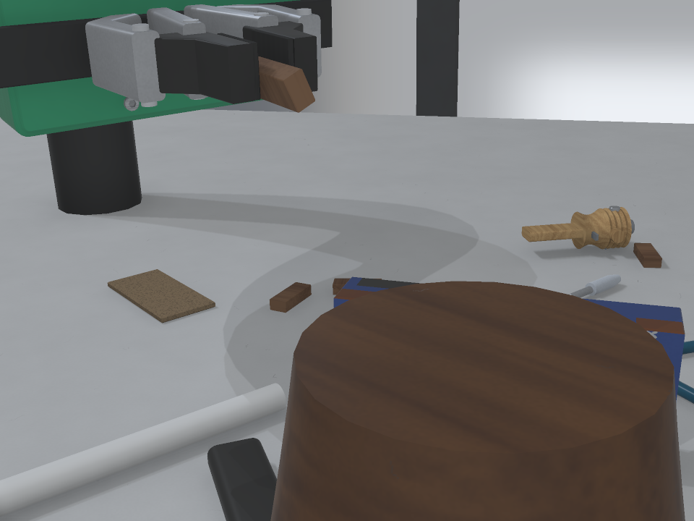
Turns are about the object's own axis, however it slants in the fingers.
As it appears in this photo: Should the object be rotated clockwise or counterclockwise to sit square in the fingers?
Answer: clockwise
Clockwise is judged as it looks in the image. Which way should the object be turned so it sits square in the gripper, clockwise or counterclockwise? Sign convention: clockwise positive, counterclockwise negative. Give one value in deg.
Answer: 24
